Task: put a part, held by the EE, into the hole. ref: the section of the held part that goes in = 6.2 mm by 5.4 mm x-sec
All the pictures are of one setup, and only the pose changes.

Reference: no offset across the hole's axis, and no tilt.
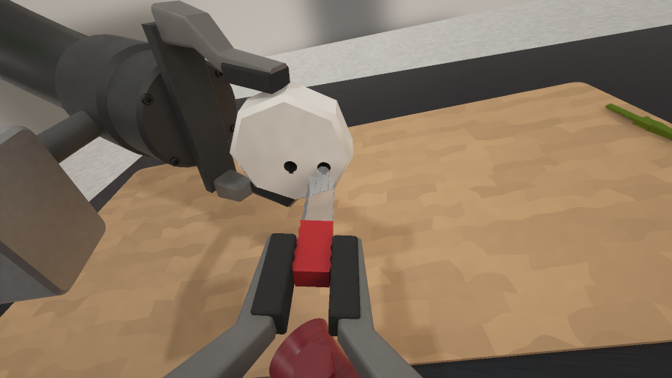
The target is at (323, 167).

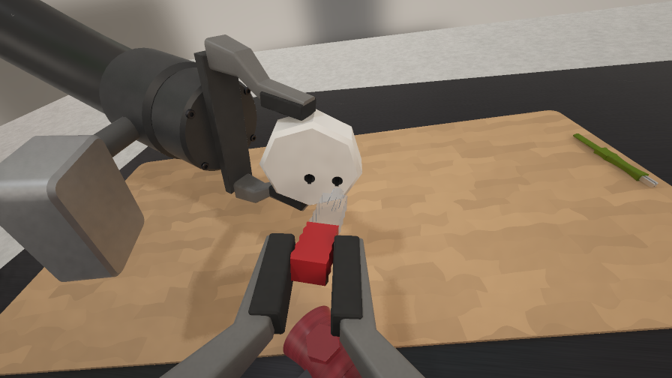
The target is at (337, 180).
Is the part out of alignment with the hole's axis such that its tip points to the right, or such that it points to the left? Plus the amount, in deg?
8.4 deg right
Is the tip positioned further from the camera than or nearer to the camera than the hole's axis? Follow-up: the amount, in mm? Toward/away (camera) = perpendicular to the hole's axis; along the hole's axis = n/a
9.7 mm nearer

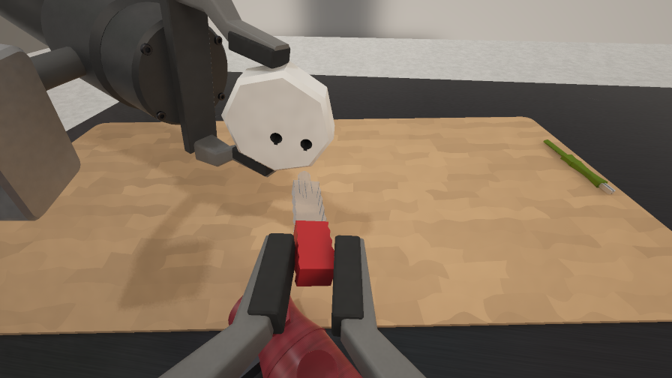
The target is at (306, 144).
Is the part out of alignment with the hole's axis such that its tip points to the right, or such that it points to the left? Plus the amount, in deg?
9.9 deg left
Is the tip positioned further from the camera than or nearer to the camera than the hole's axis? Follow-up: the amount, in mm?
2.0 mm further

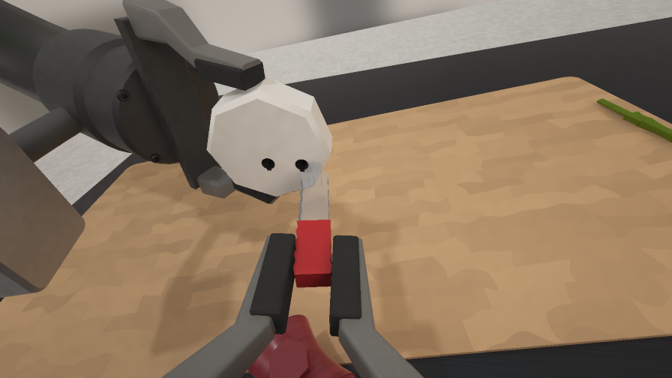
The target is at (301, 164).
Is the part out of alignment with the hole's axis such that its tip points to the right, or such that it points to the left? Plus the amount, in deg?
4.7 deg left
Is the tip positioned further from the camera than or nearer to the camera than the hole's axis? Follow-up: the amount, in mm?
3.0 mm nearer

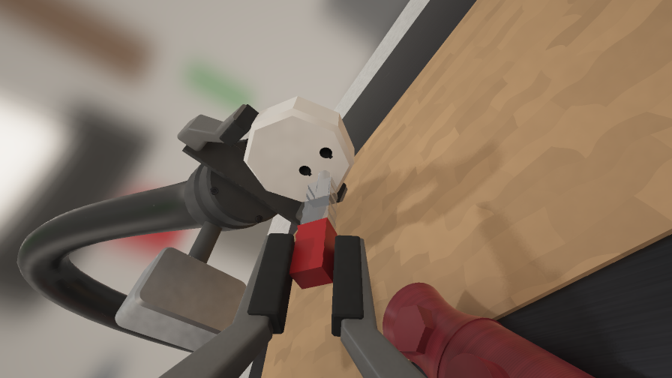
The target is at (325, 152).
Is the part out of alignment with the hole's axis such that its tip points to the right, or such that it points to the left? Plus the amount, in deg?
0.0 deg
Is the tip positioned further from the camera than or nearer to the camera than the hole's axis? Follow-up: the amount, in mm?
3.9 mm further

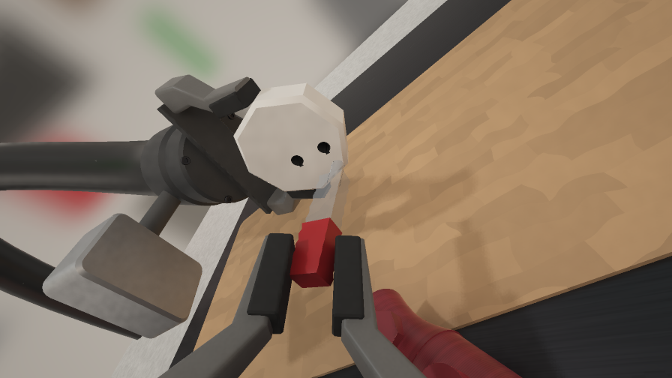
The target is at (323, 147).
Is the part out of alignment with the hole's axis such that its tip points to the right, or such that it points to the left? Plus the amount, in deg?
7.7 deg right
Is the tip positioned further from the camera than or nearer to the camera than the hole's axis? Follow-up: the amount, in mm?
0.5 mm further

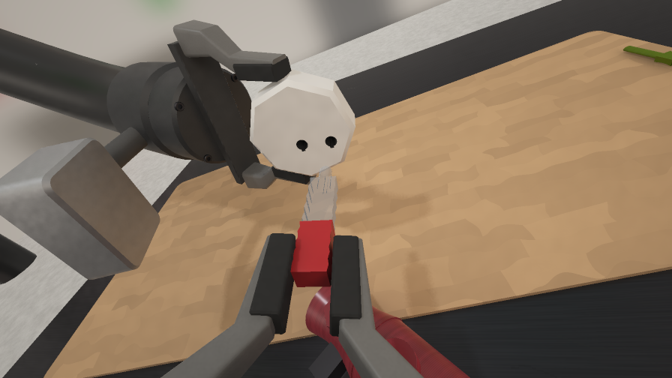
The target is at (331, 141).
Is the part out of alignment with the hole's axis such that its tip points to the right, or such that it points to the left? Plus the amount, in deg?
1.3 deg right
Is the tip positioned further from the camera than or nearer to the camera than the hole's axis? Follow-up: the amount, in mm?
0.7 mm further
